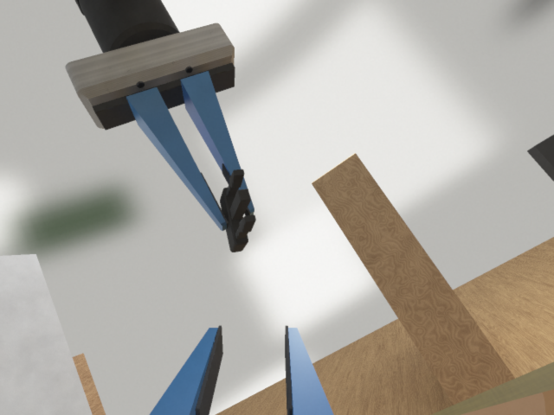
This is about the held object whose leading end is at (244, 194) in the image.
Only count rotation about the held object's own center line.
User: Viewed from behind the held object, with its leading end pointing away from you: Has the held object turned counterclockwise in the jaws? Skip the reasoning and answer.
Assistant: yes

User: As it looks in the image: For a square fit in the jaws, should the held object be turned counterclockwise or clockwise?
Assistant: counterclockwise
